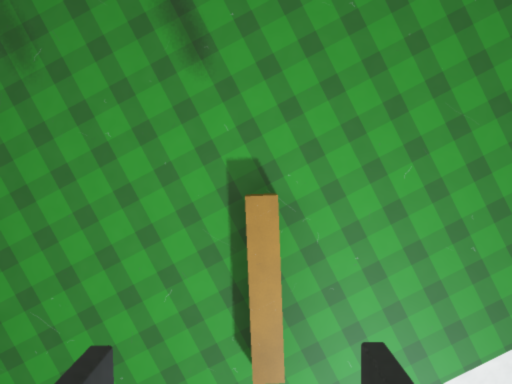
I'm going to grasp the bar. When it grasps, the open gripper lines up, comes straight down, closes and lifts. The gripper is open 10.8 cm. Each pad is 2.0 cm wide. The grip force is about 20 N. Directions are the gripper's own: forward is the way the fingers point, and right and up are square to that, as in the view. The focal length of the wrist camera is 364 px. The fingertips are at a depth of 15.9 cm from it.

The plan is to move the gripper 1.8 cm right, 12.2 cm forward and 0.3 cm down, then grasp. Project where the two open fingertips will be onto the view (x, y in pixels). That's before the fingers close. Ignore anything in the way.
(199, 288) and (338, 286)

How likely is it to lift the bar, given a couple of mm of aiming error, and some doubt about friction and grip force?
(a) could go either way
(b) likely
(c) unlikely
a
